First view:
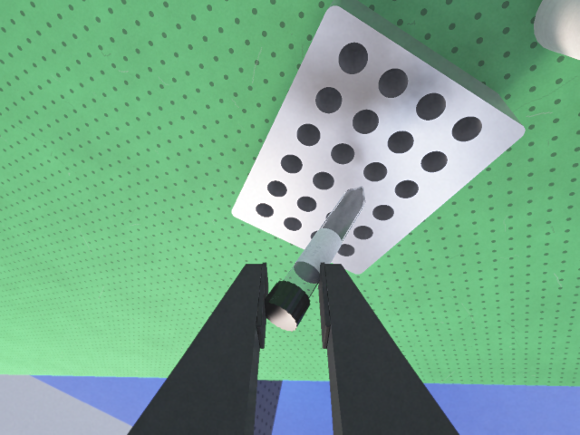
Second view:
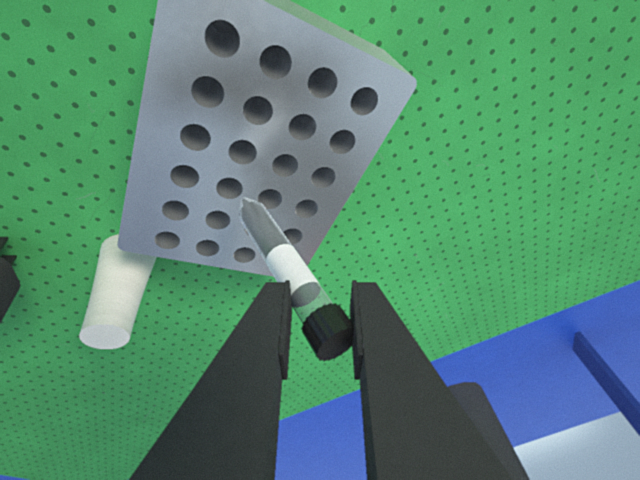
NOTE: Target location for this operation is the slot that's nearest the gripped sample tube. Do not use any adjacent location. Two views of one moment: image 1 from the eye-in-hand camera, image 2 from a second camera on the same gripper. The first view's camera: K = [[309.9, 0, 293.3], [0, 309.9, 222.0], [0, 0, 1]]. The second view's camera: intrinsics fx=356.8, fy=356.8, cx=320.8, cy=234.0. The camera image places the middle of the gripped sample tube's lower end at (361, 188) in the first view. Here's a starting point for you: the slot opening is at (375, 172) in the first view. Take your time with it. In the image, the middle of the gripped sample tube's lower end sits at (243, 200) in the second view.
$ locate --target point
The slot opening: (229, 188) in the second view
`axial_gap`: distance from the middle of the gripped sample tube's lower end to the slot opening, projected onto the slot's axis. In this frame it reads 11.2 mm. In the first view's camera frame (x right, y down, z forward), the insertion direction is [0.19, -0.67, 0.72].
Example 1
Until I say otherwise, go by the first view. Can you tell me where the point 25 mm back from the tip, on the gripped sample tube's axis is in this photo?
(338, 223)
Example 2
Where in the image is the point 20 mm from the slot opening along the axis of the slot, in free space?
(375, 199)
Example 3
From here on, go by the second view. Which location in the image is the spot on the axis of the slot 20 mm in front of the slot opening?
(229, 220)
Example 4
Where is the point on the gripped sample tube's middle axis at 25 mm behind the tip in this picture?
(269, 239)
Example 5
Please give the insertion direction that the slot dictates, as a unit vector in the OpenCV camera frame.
[-0.19, -0.66, 0.72]
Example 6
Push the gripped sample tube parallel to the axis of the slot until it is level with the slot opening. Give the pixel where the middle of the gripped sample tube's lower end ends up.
(242, 183)
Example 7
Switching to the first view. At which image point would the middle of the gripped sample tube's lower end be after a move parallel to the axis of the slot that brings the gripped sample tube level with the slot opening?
(362, 174)
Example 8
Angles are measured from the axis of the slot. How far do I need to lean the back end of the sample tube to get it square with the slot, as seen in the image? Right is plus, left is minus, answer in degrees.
18°
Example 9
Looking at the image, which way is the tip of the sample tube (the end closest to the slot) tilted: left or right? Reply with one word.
right
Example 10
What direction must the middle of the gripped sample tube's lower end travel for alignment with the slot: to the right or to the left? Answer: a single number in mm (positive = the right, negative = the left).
6
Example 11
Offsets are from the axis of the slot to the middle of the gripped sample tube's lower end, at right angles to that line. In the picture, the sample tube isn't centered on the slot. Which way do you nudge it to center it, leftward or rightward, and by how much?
Rightward, 6 mm
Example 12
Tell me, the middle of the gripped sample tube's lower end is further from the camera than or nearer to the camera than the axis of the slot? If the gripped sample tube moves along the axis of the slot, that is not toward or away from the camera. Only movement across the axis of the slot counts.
Further
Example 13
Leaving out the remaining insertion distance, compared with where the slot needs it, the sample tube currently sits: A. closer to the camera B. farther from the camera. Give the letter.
B
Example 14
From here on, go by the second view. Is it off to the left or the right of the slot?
right
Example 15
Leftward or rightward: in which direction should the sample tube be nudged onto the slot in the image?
Leftward
